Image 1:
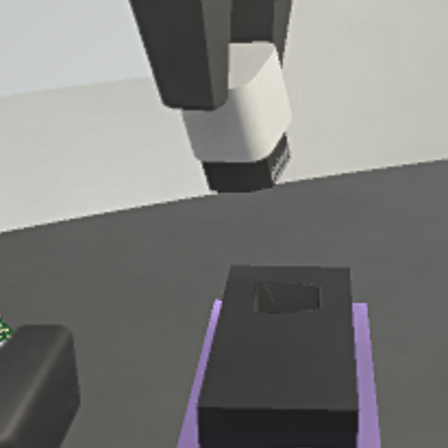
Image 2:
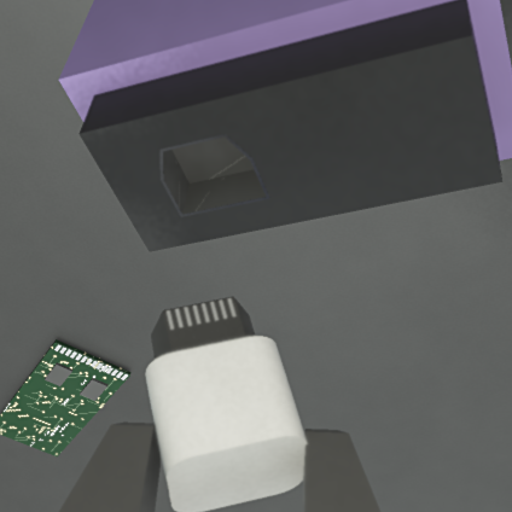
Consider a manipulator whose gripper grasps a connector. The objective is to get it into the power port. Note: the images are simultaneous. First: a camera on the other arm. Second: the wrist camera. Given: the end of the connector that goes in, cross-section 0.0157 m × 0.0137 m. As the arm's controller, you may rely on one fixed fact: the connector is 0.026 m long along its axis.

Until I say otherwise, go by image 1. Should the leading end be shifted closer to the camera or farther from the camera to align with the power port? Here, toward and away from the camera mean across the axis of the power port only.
Closer
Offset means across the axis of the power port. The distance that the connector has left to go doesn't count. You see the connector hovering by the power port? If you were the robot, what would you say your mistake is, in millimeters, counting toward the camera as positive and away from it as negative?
-0.7 mm
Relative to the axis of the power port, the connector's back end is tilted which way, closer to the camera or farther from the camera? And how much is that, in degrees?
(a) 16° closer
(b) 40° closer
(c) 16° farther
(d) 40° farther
a
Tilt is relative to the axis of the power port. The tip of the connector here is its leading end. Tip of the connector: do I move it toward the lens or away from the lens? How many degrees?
Toward the lens, 16°
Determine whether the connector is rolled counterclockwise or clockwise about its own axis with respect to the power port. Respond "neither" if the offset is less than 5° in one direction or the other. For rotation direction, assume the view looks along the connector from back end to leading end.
Clockwise
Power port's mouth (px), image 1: x=287, y=297
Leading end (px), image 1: x=253, y=172
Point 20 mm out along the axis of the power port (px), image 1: x=287, y=213
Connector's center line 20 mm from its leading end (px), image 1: x=231, y=91
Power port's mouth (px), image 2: x=209, y=175
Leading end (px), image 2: x=200, y=328
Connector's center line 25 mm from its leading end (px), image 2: x=236, y=469
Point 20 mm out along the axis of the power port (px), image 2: x=192, y=255
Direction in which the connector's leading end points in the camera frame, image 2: [-0.24, -0.75, 0.62]
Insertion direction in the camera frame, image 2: [0.10, -0.71, 0.70]
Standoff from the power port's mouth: 29.2 mm
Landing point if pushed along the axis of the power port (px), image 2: x=222, y=206
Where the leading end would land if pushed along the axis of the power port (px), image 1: x=254, y=296
